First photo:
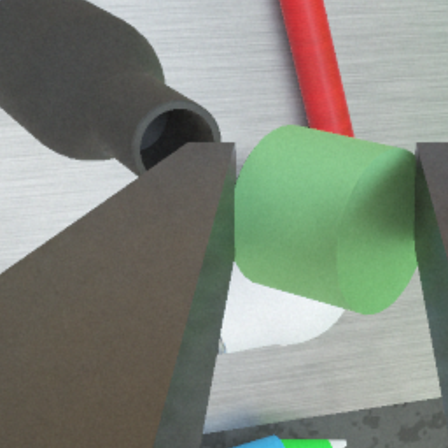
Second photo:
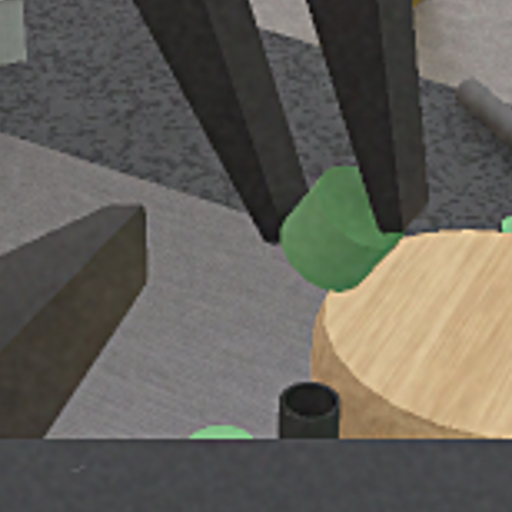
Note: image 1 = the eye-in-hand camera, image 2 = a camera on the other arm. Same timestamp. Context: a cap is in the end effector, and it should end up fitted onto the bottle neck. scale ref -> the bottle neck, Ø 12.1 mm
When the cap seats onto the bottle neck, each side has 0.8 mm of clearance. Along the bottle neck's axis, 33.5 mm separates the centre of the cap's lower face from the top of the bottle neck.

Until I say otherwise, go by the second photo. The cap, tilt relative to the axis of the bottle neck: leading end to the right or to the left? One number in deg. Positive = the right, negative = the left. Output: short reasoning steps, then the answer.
Leading end at (323, 251)
10 mm back along its center line: (351, 219)
If it were straight, that would be at (326, 203)
The difference has a component of 25.4 px to the right
At about 5.67 px/mm, that's 25.4 / 5.67 = 4.5 mm
Its back end leans asin(4.5 / 10) = 27° that way, so its leading end points to the left
So: -27

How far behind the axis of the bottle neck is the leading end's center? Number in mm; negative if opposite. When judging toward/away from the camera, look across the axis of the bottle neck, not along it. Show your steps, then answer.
The second photo: leading end at (323, 251), bottle neck at (310, 400)
The first photo: leading end at (277, 204), bottle neck at (177, 147)
Let g be the gap along the axis, d the offset away from the second photo's camera, and s the offset to the right in the second photo
s ≈ 0.5 mm
In the second photo it looks 26.8 mm out along the axis: 0.78 g + 0.63 d = 26.8
In the first photo it looks 12.5 mm out along the axis: 0.39 g - 0.82 d + 0.42 s = 12.5
Solving: g = 33.6 mm, d = 1.0 mm
So: +1.0

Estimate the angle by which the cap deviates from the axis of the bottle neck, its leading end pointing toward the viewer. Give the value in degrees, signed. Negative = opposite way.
-17
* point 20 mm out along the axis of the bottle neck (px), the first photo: (233, 185)
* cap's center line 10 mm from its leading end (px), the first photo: (352, 223)
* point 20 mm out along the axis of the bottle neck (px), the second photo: (316, 316)
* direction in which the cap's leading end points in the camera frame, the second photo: [-0.52, 0.57, 0.64]
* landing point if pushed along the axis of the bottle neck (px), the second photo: (313, 396)
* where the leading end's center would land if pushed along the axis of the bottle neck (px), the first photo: (177, 137)

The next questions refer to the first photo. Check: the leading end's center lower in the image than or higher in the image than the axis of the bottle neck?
higher

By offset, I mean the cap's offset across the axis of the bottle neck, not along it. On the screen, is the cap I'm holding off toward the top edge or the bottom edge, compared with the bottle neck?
top
